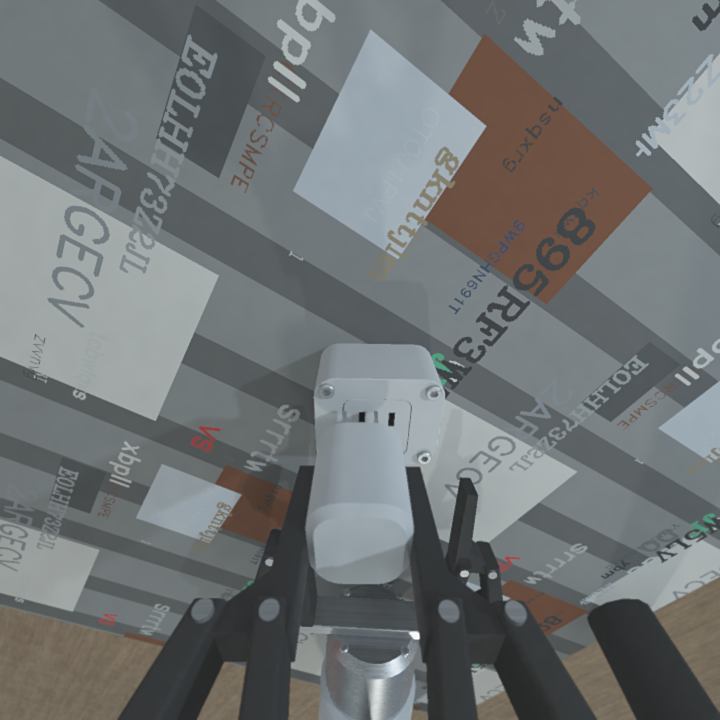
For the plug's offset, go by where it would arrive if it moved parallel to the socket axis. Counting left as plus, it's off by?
6.8 mm

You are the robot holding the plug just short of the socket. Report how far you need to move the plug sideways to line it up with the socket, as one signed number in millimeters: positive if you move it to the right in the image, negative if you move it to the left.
+6.8 mm

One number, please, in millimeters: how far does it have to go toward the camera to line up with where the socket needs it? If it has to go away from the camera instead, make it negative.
-4.2 mm
